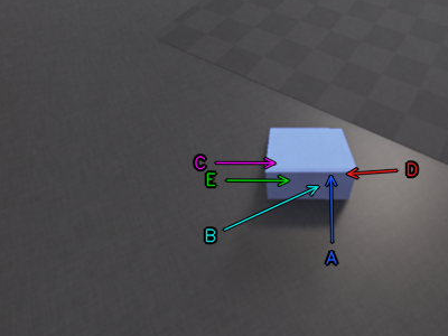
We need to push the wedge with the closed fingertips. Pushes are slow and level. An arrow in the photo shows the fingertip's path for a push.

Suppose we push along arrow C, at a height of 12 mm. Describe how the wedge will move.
It slides along with almost no turn.
